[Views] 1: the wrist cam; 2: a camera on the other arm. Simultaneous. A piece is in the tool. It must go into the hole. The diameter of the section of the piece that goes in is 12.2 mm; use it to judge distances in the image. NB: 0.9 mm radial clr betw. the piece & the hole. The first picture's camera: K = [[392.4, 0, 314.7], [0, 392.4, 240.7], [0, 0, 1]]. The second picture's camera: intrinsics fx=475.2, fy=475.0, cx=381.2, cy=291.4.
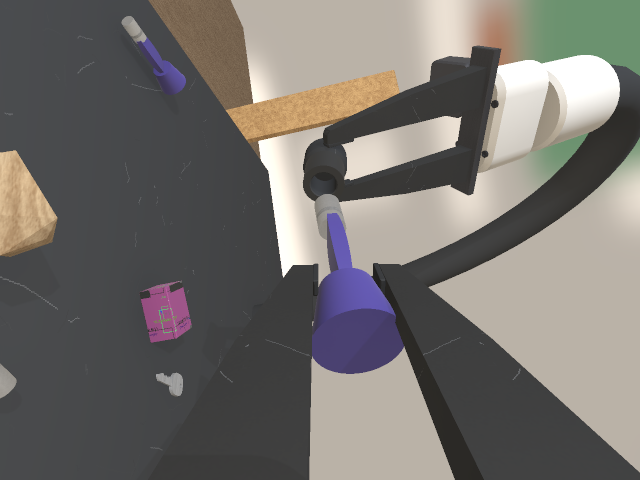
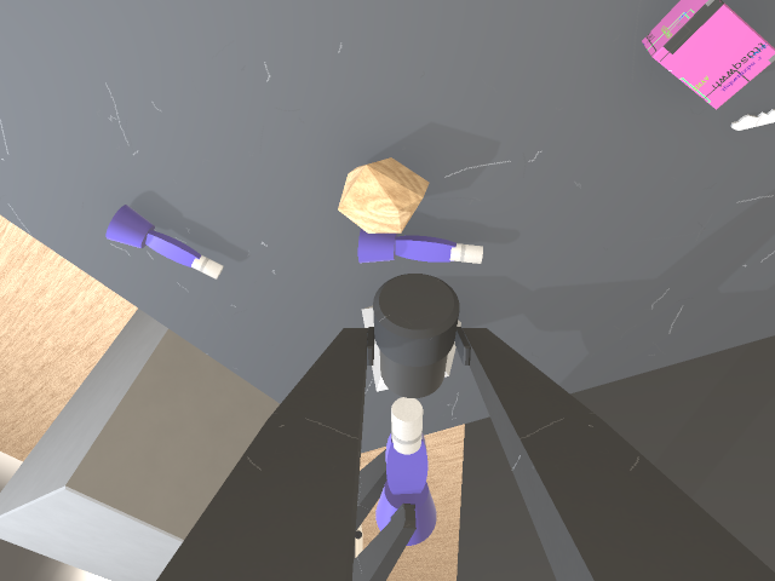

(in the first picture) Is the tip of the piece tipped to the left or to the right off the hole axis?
Left
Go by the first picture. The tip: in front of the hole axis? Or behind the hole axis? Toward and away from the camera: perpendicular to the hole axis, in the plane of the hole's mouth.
In front
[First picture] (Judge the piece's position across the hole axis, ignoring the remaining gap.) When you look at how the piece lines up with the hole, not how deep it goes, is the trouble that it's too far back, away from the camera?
No
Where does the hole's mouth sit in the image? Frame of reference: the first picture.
(323, 184)
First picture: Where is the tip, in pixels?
(326, 204)
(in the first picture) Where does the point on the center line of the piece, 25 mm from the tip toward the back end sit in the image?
(333, 233)
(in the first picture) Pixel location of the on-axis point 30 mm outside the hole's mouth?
(321, 214)
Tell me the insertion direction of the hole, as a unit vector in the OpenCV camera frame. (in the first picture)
[0.05, -0.58, 0.81]
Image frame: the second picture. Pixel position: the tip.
(407, 408)
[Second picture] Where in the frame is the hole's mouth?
(412, 369)
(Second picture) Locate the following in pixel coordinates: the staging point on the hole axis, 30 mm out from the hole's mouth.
(410, 411)
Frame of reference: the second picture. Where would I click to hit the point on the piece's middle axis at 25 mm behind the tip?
(406, 445)
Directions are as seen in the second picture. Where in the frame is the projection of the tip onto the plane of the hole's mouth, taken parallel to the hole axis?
(408, 375)
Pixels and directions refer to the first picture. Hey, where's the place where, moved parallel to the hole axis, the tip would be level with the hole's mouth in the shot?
(328, 182)
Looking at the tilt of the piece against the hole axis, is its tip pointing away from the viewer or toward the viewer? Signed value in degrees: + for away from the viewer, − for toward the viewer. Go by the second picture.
8.2
